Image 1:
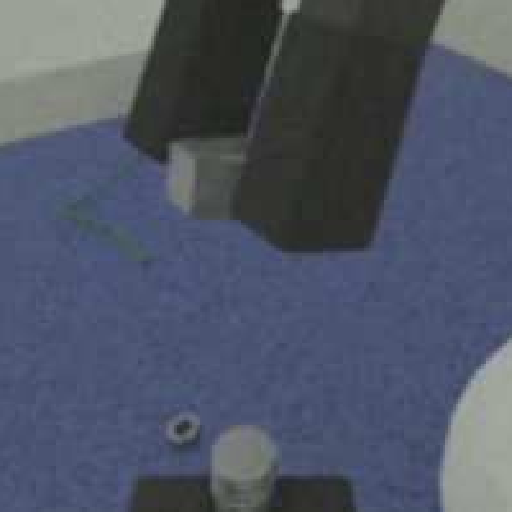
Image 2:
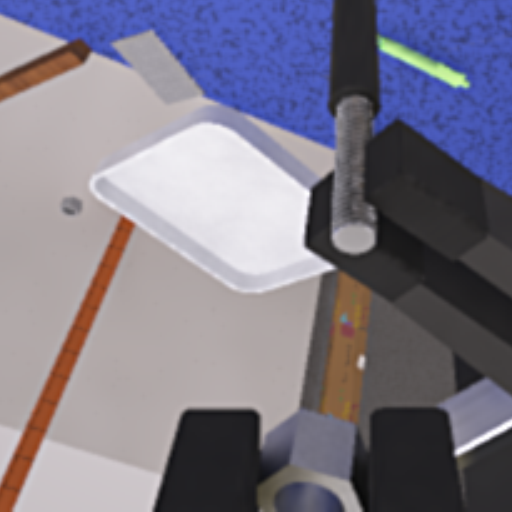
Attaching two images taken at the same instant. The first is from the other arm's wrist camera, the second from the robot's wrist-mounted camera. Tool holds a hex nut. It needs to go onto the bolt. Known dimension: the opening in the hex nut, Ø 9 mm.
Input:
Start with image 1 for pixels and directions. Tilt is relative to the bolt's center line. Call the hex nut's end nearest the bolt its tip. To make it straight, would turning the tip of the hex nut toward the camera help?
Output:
No
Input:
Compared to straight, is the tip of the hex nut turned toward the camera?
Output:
Yes
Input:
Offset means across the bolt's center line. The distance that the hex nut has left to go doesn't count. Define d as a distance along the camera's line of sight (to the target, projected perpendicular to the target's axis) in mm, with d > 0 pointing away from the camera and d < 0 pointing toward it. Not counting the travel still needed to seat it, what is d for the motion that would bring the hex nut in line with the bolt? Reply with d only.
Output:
-4
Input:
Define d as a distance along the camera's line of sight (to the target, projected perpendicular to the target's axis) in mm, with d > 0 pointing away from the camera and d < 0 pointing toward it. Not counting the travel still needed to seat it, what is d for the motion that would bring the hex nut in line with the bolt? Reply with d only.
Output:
-4
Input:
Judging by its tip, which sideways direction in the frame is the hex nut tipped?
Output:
Left
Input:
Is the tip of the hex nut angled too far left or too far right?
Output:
Too far left
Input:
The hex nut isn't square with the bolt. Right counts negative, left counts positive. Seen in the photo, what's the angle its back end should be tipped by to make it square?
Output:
4°
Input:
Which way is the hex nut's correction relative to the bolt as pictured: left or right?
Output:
Right
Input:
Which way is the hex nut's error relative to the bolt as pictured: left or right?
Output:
Left
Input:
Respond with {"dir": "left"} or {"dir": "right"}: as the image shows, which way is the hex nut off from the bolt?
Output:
{"dir": "left"}
